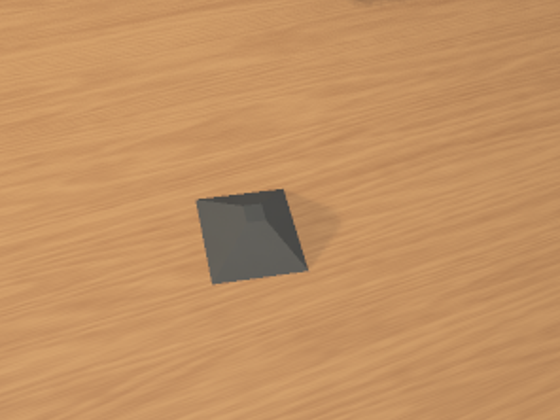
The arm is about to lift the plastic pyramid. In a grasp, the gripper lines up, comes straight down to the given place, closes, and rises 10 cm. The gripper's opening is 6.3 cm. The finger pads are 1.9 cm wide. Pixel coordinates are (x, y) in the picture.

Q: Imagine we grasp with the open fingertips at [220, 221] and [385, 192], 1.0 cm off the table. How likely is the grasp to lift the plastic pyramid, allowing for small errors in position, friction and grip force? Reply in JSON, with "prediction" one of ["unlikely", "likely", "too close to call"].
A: {"prediction": "unlikely"}
